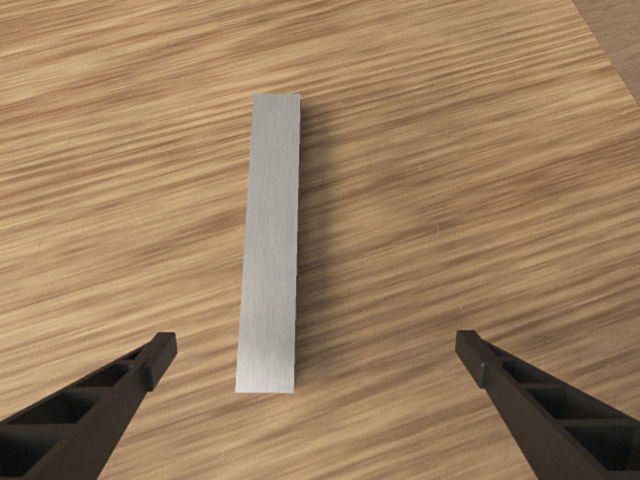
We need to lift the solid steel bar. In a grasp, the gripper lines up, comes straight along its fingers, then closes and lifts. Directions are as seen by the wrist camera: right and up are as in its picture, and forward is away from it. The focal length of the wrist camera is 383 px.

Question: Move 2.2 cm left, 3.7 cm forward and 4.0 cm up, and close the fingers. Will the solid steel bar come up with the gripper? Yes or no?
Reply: Yes
